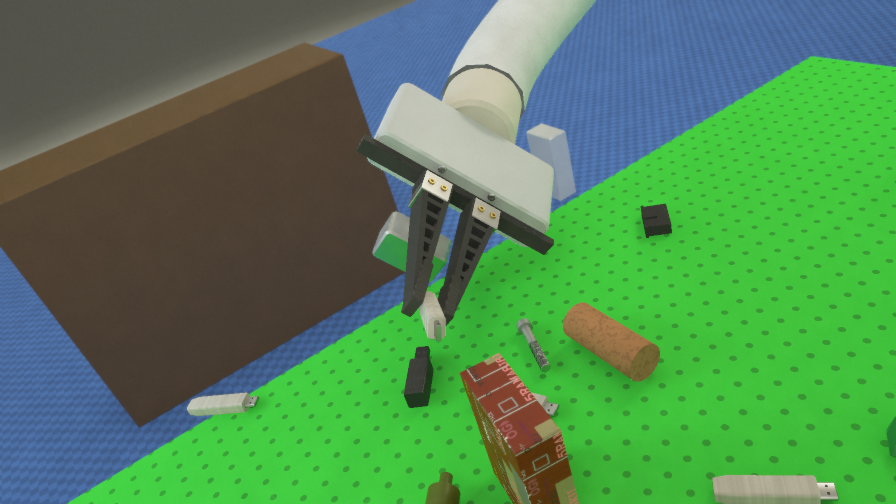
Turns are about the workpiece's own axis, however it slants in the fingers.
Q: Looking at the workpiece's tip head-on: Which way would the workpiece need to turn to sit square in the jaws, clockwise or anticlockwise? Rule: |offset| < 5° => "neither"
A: Clockwise
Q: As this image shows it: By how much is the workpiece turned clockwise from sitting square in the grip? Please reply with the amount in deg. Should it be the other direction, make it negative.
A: -29
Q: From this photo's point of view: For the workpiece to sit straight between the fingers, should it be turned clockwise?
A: Yes
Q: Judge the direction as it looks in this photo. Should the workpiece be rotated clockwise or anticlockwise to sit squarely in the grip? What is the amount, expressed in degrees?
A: 29° clockwise
